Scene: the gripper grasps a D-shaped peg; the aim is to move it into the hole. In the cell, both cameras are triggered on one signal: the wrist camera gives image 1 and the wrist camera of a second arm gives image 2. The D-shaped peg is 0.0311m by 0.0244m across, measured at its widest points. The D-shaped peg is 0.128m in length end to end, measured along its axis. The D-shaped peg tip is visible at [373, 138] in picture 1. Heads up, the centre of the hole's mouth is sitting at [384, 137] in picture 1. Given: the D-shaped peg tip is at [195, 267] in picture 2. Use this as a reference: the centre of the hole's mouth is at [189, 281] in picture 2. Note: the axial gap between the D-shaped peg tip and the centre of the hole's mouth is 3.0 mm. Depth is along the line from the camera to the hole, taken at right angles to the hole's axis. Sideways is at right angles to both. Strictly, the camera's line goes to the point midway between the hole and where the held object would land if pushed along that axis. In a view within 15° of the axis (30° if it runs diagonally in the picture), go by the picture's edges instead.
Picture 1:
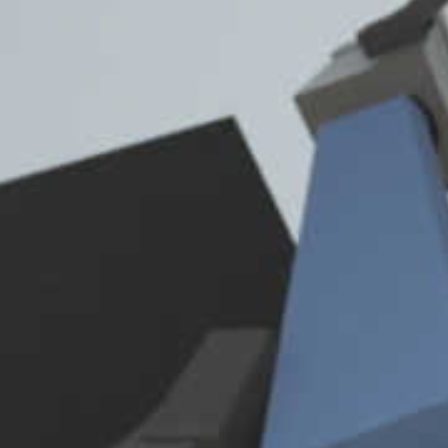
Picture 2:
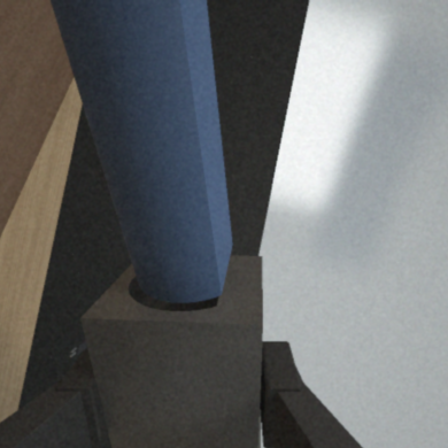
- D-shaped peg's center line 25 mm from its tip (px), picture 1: [375, 169]
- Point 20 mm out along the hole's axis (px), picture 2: [184, 207]
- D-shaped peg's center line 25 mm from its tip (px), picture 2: [178, 175]
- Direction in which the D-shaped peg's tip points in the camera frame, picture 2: [0.08, 0.83, 0.55]
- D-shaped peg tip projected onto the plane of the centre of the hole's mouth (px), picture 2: [196, 277]
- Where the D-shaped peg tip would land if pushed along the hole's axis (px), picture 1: [375, 135]
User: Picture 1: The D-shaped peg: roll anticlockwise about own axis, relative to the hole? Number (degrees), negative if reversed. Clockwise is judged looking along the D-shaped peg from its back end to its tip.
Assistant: -2
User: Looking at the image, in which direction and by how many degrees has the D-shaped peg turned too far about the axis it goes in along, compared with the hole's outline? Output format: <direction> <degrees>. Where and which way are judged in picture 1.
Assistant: clockwise 2
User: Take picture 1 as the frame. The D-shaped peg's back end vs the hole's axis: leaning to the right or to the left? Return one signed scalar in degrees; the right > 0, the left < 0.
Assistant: 9
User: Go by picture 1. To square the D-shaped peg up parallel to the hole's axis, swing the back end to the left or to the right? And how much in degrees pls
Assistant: 9 deg left
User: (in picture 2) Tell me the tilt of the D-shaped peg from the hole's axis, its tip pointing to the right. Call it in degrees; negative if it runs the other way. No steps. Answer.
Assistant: 6
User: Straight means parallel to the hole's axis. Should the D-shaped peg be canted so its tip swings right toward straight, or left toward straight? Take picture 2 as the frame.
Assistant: Left
